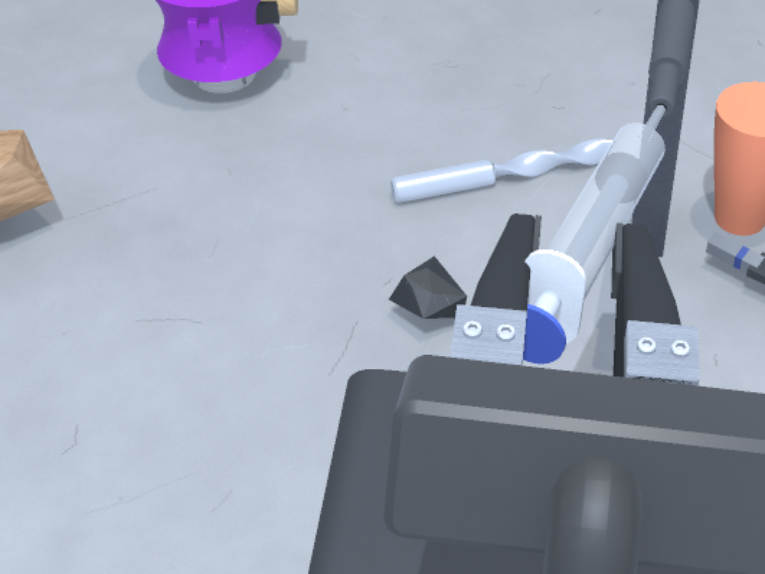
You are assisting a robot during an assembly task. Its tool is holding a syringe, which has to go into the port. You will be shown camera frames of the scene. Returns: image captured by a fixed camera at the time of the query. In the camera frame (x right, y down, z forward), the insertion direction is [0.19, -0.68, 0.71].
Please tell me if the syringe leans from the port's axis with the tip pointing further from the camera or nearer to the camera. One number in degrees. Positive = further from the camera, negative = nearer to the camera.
+3
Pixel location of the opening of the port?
(661, 108)
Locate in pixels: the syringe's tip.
(660, 108)
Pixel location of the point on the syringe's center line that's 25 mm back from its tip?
(636, 151)
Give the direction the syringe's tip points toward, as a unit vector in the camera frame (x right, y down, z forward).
[0.38, -0.59, 0.71]
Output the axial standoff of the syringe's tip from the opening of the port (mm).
1.8
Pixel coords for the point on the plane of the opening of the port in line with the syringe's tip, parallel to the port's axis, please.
(661, 105)
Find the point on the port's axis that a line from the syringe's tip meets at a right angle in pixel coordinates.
(660, 111)
